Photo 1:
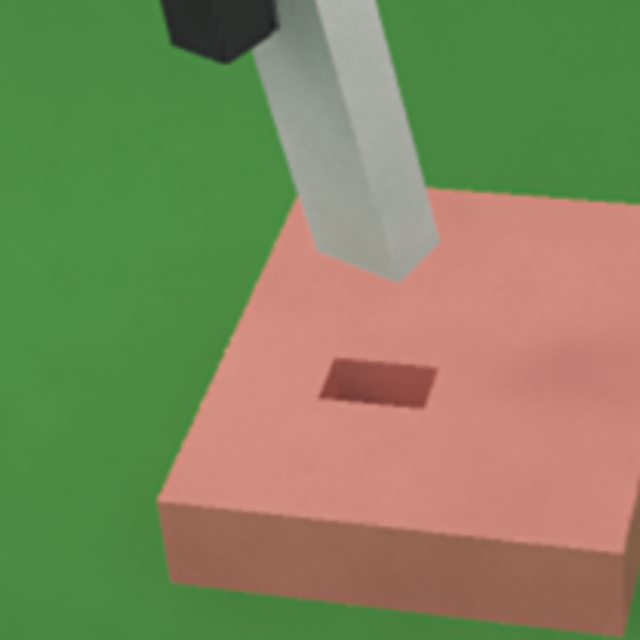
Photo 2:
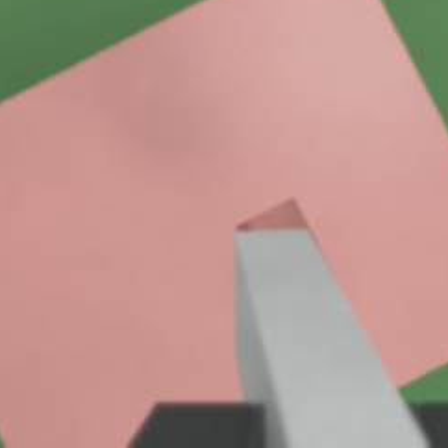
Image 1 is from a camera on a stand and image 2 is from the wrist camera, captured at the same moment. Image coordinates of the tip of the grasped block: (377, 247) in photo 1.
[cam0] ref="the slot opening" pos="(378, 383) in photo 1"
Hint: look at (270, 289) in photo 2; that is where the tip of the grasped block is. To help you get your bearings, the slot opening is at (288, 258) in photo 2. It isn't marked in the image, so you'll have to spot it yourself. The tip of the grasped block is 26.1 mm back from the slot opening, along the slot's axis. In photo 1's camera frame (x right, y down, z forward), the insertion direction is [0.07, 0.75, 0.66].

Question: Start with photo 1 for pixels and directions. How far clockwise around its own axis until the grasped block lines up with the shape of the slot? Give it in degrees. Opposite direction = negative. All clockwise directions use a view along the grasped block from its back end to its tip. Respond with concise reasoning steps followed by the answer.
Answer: Across its tip, its midline runs from (357, 267) to (398, 226)
Matched to the slot, that would run from (370, 270) to (385, 224)
So it's rolled about 27° clockwise
Final answer: -27

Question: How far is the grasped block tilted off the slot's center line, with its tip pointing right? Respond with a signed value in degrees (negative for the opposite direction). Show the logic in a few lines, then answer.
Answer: Tip at (377, 247)
30 mm back along its center line: (331, 88)
If it were straight, that would be at (364, 72)
The difference has a component of 34.5 px left
At about 7.14 px/mm, that's 34.5 / 7.14 = 4.8 mm
Its back end leans asin(4.8 / 30) = 9° that way, so its tip points right
Final answer: +9

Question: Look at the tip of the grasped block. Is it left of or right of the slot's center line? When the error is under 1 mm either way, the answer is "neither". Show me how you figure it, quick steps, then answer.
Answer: Tip at (377, 247), slot at (378, 383)
Gap along the axis ≈ 26.1 mm
Pushed straight in, it lands at (388, 383)
Its miss has a component of 9.5 px right
Scale that way ≈ 6.42 px/mm
Offset = 9.5 / 6.42 = 1.5 mm
Final answer: right

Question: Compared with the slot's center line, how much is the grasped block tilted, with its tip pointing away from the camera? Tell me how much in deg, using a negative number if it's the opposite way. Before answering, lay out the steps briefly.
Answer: If it were straight, the grasped block would be seen about 55° from end-on
It's seen about 50° from end-on
Its back end leans 55 - 50 = 5° toward the camera, so its tip points away from the camera
Final answer: +5
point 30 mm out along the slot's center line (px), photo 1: (366, 224)
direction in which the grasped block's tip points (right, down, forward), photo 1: [0.22, 0.66, 0.71]
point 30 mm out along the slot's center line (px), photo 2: (273, 307)
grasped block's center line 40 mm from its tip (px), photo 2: (310, 410)
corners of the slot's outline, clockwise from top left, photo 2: (235, 226), (293, 196), (341, 291), (282, 321)
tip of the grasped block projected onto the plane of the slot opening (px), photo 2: (283, 250)
